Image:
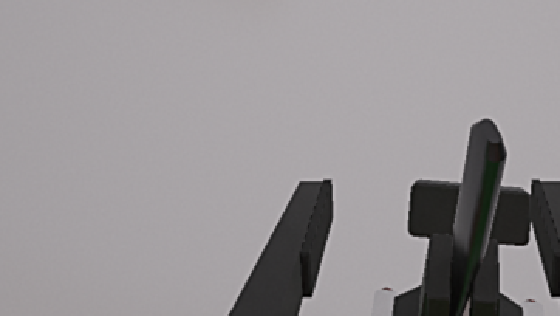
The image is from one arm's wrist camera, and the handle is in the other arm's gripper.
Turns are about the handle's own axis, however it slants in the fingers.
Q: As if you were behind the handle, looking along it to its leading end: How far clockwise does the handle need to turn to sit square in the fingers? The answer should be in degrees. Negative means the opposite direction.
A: -22.6

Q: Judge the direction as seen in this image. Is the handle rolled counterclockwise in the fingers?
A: Yes
